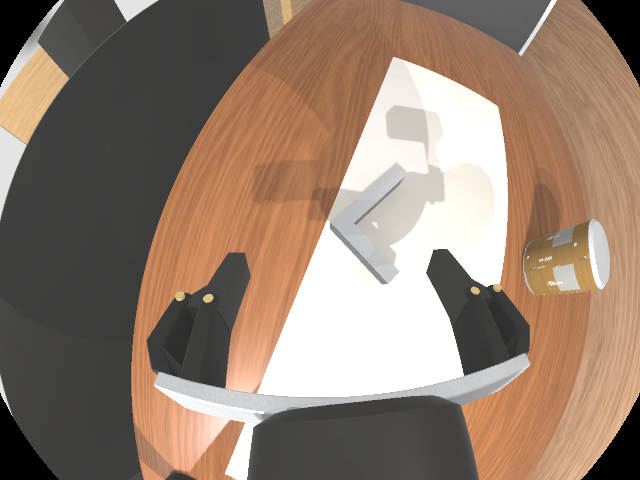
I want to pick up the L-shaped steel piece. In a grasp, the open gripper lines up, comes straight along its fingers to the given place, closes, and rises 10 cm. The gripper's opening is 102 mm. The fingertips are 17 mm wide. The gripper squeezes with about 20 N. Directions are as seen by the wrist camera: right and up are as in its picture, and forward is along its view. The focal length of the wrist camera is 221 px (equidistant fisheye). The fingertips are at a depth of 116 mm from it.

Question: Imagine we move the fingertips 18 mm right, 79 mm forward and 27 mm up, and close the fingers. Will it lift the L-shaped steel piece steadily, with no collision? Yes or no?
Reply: Yes

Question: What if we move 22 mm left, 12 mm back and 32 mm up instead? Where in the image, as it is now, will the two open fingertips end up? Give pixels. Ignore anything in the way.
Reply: [203, 205] and [403, 200]

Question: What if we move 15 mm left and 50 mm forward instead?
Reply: [250, 257] and [382, 256]

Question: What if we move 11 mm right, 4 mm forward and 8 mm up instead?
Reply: [268, 250] and [441, 247]

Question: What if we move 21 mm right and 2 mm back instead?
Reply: [285, 266] and [460, 261]
